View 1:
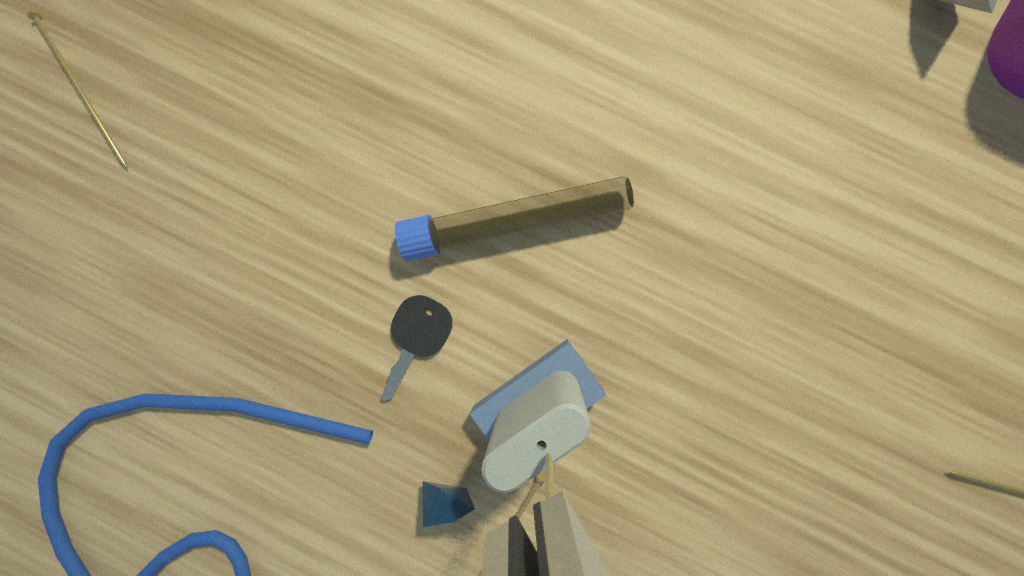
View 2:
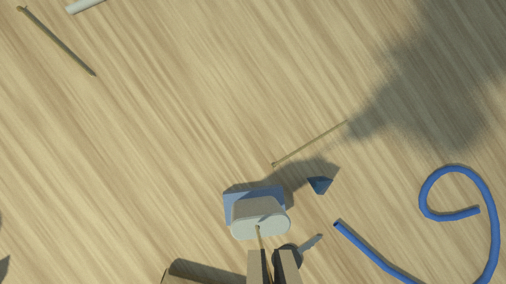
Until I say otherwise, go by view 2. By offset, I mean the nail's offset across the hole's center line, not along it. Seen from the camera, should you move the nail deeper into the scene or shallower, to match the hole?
Deeper
